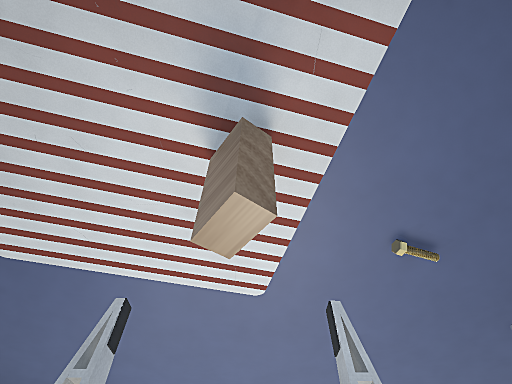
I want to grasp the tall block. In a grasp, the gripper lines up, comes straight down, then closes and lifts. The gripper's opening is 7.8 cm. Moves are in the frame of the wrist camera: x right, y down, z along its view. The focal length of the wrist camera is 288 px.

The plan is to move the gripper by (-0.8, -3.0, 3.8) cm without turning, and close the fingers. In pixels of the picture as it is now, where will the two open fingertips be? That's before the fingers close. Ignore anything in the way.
(146, 218) and (294, 220)

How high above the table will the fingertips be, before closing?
7.0 cm

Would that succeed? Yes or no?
Yes

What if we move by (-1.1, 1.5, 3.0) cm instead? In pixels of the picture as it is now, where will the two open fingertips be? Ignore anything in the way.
(133, 310) and (289, 312)

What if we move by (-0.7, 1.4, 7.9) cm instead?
(171, 277) and (287, 279)

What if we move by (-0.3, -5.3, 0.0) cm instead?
(121, 168) and (319, 171)

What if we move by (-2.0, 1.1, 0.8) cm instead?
(89, 321) and (274, 324)
